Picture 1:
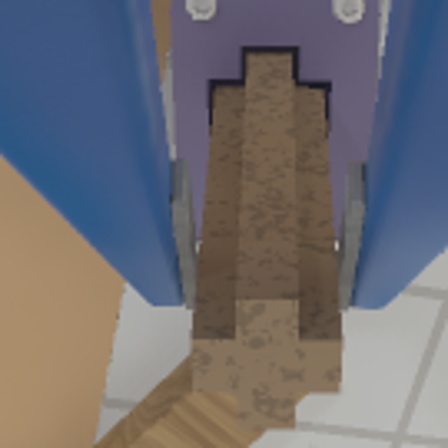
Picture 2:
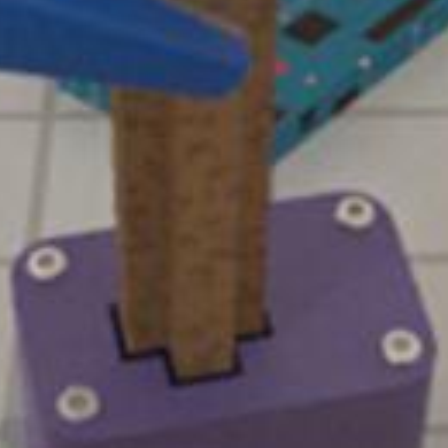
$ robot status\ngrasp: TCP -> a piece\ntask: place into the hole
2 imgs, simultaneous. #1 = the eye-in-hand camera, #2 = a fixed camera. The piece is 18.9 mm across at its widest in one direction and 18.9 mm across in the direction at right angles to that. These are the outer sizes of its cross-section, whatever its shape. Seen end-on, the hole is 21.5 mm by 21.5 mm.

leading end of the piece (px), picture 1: (269, 109)
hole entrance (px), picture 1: (269, 109)
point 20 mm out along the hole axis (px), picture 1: (268, 154)
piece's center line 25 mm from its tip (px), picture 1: (268, 166)
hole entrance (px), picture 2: (190, 320)
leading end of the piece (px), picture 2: (190, 319)
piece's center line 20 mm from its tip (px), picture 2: (191, 227)
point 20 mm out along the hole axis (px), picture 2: (191, 228)
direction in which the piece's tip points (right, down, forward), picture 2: [-0.03, 0.62, 0.78]
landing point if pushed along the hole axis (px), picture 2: (190, 320)
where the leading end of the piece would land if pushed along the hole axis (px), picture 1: (269, 109)
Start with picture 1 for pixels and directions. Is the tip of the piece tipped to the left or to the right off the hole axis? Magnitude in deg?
0°
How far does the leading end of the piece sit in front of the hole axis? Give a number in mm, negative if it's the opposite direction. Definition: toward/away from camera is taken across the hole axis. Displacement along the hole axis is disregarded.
0
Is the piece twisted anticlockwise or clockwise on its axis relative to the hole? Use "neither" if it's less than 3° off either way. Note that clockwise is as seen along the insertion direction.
neither
